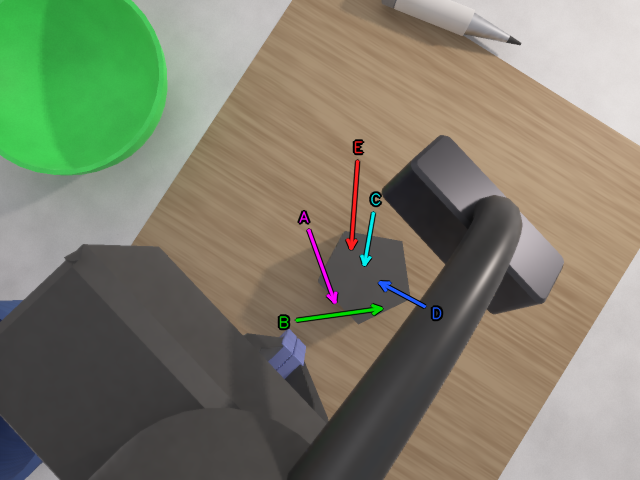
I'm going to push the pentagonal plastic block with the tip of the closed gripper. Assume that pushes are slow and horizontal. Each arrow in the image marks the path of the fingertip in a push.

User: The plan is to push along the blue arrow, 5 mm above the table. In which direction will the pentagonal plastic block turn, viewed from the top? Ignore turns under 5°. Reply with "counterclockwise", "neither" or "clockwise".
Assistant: neither
